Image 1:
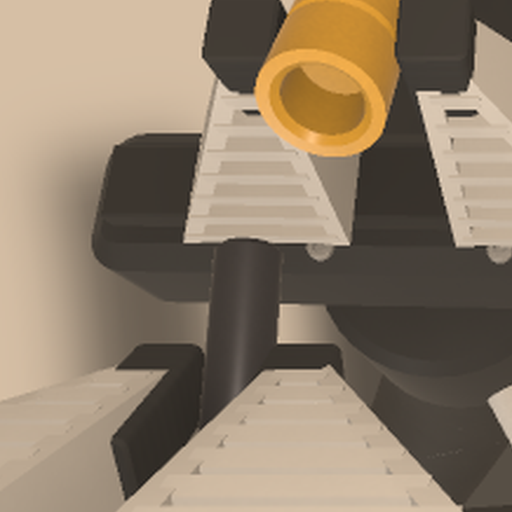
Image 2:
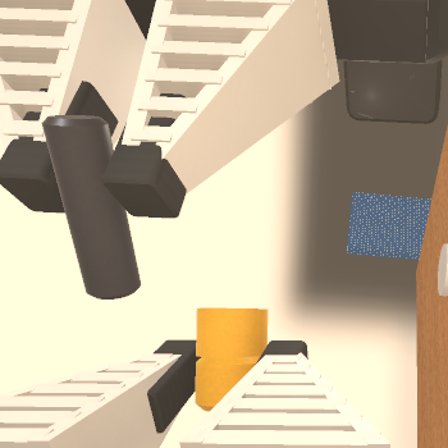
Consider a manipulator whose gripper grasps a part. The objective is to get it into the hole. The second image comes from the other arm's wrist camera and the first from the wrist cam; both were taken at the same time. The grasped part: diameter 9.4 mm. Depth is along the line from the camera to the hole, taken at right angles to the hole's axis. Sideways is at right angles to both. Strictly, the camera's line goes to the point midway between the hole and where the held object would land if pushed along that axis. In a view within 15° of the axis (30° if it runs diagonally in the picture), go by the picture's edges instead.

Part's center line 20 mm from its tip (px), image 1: [239, 383]
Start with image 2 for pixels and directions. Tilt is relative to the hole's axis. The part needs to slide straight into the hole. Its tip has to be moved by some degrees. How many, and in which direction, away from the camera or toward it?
26 degrees, toward the camera.
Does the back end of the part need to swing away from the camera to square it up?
Yes
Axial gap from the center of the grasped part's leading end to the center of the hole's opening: 0.003 m
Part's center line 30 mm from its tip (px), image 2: [77, 131]
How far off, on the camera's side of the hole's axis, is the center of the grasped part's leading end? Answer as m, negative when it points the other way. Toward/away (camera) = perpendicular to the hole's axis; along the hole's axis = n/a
0.013
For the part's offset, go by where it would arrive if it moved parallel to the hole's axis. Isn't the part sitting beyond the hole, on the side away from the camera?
No
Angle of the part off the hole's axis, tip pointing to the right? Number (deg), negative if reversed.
9
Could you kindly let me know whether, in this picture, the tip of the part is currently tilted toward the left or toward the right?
The tip is tilted toward the right.
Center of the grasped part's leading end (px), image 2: [115, 291]
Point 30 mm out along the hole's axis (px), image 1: [254, 279]
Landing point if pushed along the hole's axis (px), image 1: [254, 232]
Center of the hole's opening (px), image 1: [320, 105]
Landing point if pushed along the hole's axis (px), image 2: [114, 305]
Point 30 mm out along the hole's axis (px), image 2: [235, 187]
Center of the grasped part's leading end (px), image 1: [249, 245]
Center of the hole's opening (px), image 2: [233, 308]
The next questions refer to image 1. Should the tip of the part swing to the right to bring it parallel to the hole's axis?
Yes
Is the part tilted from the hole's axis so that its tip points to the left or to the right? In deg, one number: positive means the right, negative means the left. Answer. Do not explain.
-16
